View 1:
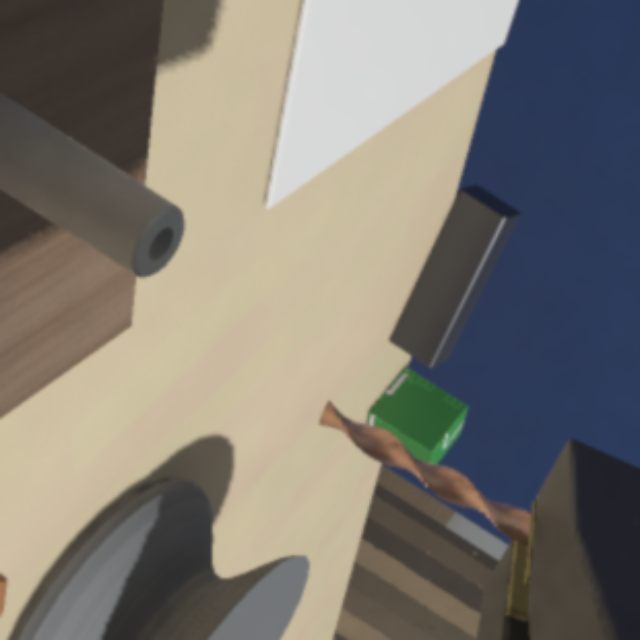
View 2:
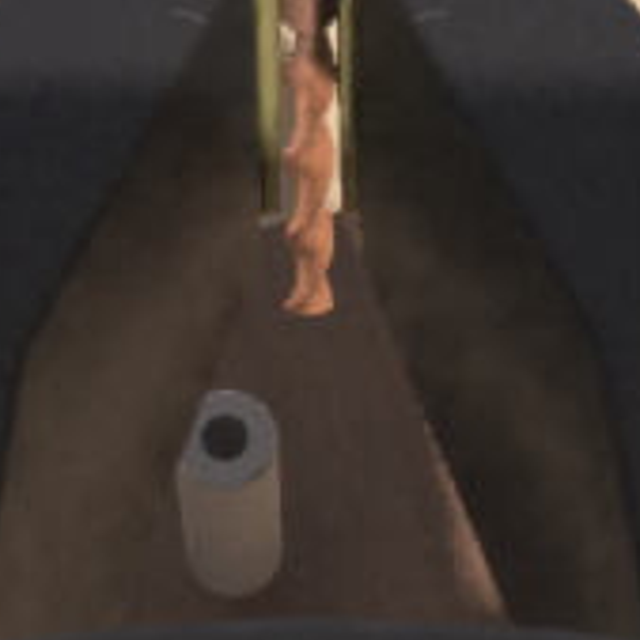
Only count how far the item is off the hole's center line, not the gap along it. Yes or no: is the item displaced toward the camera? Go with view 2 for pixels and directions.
Yes
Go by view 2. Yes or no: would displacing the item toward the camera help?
No
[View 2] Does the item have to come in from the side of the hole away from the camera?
No
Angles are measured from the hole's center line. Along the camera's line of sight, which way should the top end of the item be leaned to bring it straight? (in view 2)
Toward the camera
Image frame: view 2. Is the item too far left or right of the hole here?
right
